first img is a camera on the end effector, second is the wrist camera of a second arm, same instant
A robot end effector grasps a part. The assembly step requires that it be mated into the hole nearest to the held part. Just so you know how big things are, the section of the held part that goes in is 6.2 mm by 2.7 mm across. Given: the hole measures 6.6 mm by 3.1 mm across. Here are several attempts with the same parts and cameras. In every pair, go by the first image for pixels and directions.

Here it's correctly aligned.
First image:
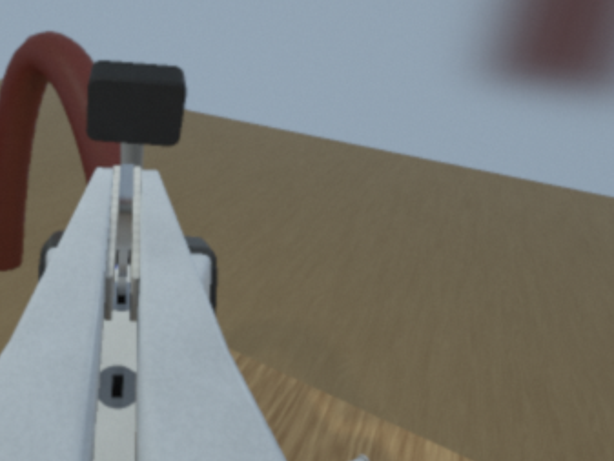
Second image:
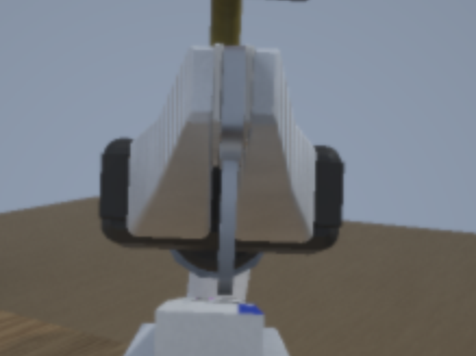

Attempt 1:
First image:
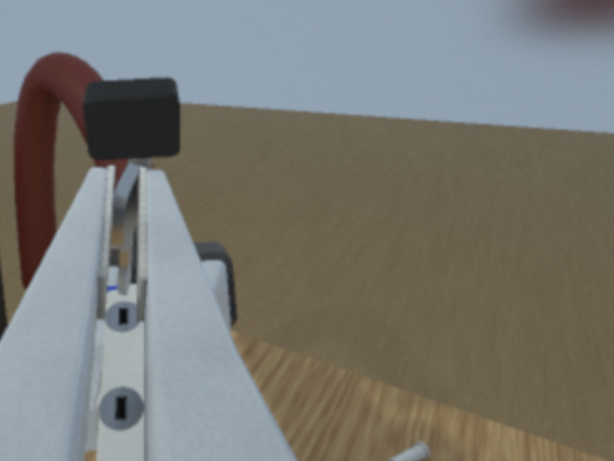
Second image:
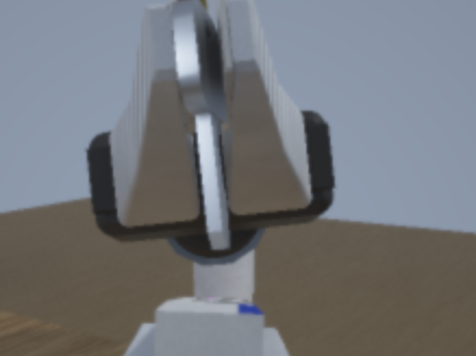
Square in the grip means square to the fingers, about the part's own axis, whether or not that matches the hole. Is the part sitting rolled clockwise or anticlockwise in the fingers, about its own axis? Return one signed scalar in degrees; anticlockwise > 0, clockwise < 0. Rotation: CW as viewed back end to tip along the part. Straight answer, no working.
-14
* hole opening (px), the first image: (123, 316)
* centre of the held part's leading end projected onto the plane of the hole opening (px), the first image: (126, 314)
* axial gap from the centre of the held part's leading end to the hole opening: 9.7 mm

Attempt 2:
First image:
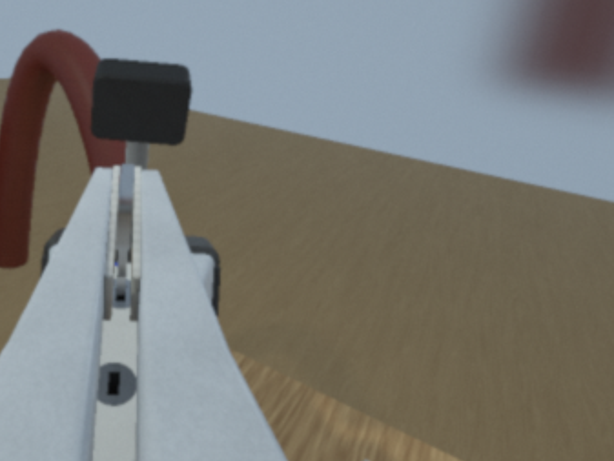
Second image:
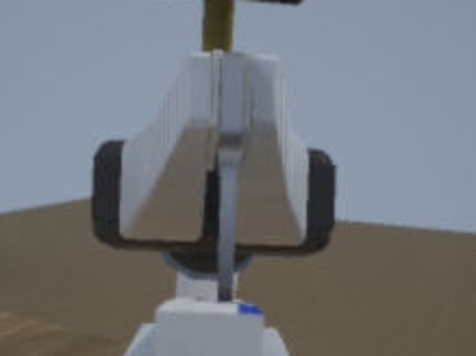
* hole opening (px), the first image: (120, 293)
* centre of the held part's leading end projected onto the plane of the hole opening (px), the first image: (120, 293)
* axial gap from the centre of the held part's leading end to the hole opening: 0.2 mm

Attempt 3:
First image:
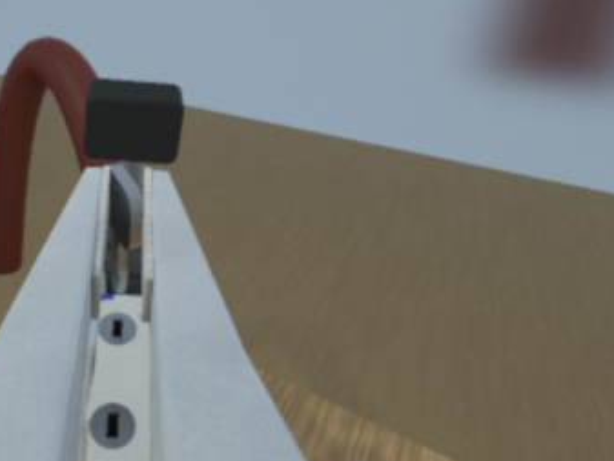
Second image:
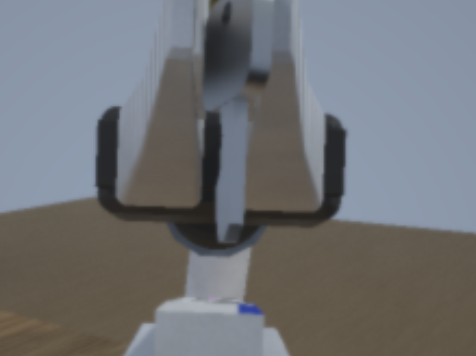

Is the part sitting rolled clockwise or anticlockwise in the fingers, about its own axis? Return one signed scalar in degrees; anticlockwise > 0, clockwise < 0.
+25
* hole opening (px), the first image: (117, 328)
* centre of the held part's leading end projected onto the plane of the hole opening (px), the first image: (118, 314)
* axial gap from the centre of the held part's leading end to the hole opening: 10.6 mm

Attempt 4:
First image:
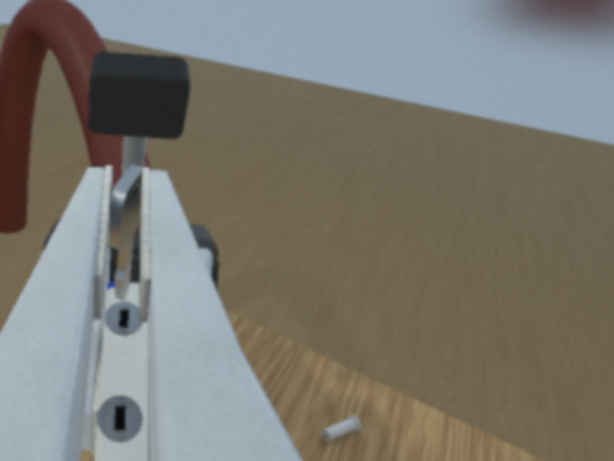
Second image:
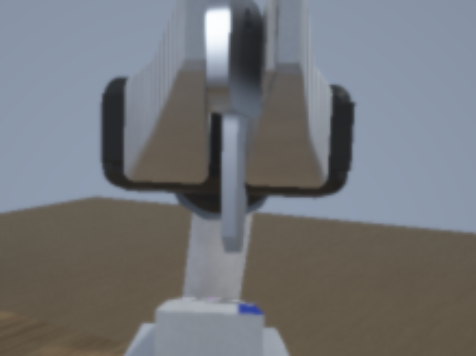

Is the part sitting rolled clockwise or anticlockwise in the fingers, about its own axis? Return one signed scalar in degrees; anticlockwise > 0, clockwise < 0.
-21
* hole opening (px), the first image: (123, 318)
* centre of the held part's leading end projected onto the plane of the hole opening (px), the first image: (120, 315)
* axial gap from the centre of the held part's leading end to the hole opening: 9.2 mm
